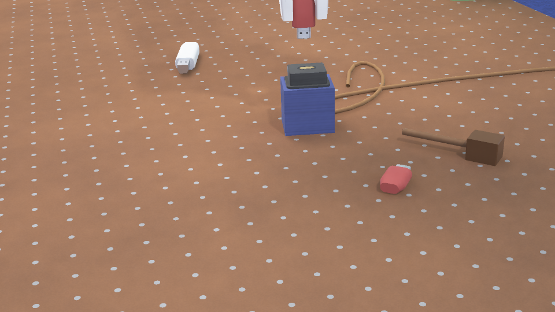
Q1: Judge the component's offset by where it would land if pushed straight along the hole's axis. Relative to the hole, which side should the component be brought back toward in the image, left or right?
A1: Right
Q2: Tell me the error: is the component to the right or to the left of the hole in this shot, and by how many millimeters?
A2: To the left, 1 millimeter
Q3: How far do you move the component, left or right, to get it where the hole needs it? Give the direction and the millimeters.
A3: 1 mm right
